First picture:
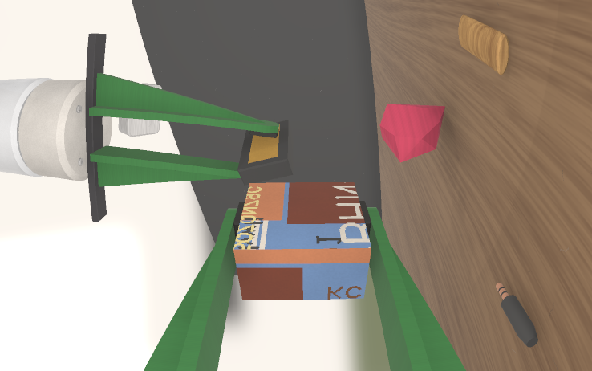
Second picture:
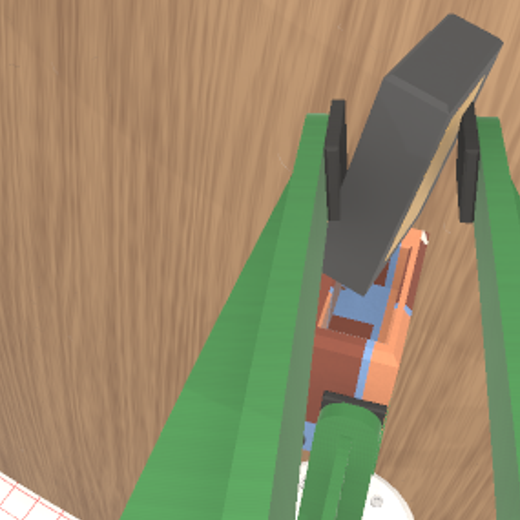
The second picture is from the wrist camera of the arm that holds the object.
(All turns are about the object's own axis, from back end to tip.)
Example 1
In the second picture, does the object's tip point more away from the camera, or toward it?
Away

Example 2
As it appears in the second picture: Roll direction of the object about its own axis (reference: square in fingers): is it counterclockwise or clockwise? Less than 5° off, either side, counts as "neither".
Clockwise

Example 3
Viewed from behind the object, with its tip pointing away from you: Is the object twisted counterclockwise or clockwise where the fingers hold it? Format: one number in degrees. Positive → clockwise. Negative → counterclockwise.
23.8
